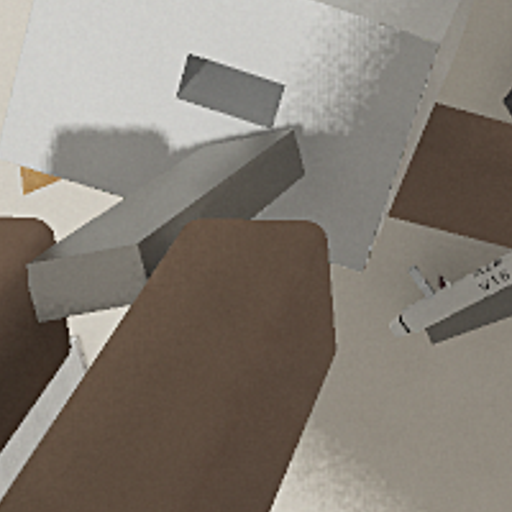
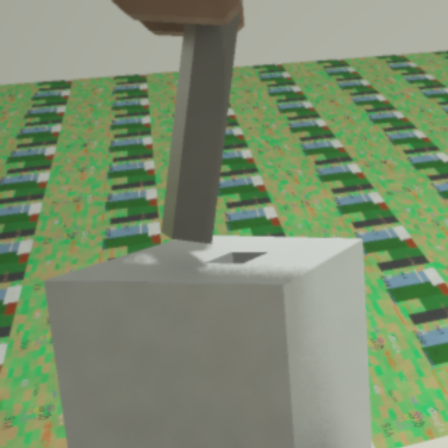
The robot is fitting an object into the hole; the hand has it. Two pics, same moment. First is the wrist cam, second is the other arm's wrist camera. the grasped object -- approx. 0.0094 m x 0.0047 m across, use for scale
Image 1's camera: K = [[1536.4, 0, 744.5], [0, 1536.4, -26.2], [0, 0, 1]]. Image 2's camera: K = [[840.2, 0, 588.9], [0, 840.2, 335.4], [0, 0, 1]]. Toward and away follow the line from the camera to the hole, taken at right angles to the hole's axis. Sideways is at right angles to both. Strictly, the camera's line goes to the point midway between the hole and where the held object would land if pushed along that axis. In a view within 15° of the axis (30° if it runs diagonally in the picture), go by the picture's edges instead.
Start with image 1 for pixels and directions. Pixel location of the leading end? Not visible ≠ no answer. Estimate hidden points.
x=254, y=160
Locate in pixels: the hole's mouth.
x=230, y=91
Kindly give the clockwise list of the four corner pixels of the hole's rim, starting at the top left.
x=188, y=53, x=285, y=84, x=272, y=129, x=175, y=98
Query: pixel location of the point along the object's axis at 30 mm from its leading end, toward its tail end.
x=115, y=262
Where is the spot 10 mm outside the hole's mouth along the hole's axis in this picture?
x=198, y=135
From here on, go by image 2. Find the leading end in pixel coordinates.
x=185, y=238
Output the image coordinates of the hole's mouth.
x=237, y=257
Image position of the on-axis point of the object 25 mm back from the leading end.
x=208, y=45
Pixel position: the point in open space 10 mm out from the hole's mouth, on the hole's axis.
x=231, y=184
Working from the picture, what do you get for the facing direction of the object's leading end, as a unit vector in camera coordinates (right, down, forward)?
[-0.17, 0.98, 0.11]
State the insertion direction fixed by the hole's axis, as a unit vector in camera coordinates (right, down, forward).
[-0.02, 0.97, 0.25]
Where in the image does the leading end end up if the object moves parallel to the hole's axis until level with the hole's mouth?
x=188, y=262
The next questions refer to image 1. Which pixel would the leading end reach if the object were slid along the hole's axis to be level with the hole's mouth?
x=263, y=145
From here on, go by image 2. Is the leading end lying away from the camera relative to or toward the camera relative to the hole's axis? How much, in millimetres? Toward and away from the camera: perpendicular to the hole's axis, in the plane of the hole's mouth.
Toward, 2.4 mm
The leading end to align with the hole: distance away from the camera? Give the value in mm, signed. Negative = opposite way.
2.4
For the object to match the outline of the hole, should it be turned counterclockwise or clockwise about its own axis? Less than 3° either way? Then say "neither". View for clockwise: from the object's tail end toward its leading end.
Clockwise
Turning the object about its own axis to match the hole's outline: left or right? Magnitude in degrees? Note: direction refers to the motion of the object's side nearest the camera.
Left, 33°
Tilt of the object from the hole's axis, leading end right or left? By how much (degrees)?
Left, 11°
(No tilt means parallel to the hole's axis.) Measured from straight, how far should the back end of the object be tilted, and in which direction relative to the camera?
4°, toward the camera
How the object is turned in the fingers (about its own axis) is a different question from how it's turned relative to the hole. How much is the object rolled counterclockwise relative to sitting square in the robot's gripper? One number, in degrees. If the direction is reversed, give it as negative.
13
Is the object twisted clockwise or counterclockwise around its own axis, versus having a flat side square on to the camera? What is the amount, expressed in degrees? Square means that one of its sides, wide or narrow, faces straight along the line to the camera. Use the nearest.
Counterclockwise, 9°
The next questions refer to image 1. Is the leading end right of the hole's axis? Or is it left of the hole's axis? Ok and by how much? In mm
Right, 2.7 mm
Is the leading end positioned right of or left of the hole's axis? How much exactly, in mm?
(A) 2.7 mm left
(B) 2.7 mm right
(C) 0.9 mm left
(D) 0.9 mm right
B
